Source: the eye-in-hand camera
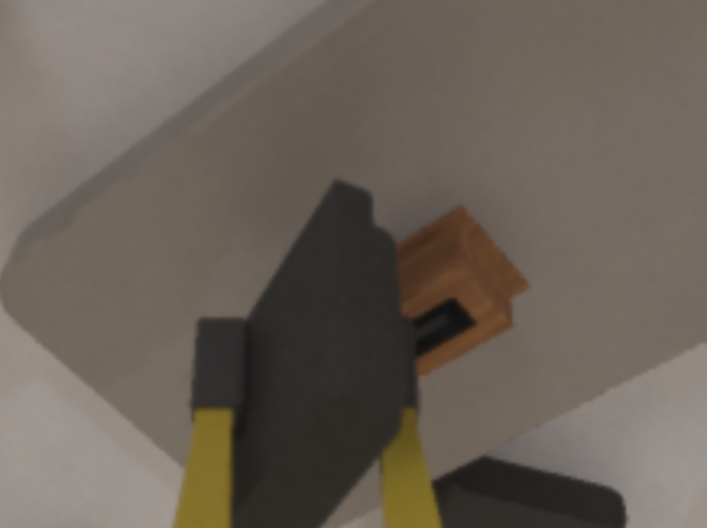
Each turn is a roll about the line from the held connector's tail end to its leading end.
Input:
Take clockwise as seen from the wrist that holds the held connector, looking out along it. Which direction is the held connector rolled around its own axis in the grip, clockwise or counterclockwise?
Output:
clockwise
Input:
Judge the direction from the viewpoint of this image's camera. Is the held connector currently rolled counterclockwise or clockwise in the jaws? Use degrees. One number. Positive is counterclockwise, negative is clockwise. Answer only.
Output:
-26.6
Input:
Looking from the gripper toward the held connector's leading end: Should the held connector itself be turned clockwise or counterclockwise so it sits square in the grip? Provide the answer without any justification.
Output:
counterclockwise
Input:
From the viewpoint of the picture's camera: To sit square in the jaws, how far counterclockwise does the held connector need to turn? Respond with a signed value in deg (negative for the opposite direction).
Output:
26.6
